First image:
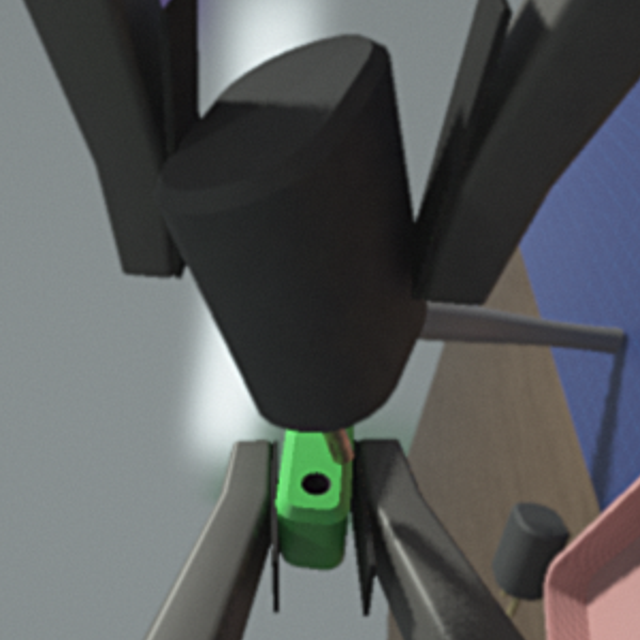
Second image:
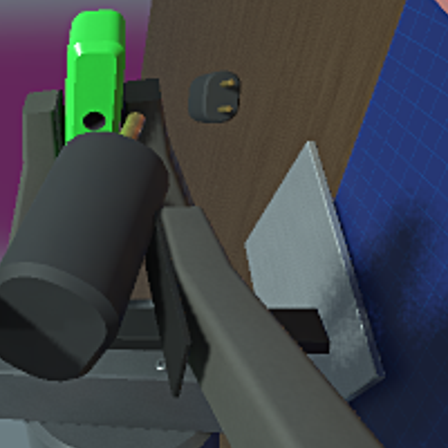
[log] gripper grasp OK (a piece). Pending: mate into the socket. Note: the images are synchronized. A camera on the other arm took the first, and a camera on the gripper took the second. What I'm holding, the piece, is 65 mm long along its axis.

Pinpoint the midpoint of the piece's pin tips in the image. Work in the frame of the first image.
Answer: [359, 421]
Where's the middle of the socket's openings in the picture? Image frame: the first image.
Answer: [319, 447]
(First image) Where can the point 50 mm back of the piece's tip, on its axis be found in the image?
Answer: [294, 206]
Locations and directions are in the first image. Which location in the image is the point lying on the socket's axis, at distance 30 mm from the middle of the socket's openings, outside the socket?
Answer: [322, 334]
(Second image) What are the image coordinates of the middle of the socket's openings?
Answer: [92, 150]
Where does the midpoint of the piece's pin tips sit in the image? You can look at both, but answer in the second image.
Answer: [122, 145]
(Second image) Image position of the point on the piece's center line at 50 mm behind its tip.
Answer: [61, 281]
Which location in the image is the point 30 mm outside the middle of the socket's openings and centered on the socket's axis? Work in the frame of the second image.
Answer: [88, 221]
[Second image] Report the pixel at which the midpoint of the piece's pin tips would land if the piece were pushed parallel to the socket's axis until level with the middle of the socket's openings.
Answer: [122, 136]
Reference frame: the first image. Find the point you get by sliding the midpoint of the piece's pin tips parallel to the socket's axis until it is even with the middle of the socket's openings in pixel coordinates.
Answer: [358, 433]
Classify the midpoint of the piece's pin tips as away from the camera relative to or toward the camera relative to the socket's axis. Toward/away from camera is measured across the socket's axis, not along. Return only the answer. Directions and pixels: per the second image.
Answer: Toward
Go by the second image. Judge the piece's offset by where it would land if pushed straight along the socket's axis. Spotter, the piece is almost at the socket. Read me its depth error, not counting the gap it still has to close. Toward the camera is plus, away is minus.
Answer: +4.4 mm
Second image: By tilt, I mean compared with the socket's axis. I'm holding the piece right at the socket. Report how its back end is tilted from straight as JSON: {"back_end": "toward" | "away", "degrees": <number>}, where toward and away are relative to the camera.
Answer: {"back_end": "away", "degrees": 3}
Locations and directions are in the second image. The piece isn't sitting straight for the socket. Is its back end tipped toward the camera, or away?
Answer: Away
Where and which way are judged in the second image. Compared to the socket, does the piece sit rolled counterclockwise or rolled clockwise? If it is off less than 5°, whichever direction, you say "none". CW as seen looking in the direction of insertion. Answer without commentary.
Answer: Clockwise
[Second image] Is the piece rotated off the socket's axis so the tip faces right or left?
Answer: Right
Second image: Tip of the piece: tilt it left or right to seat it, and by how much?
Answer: Left by 14°
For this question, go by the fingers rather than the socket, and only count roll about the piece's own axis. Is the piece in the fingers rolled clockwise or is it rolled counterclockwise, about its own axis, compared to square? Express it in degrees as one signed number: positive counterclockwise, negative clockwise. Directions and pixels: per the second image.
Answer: -17
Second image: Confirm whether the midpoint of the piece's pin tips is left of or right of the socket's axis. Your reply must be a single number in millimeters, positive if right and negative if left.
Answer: 7.7
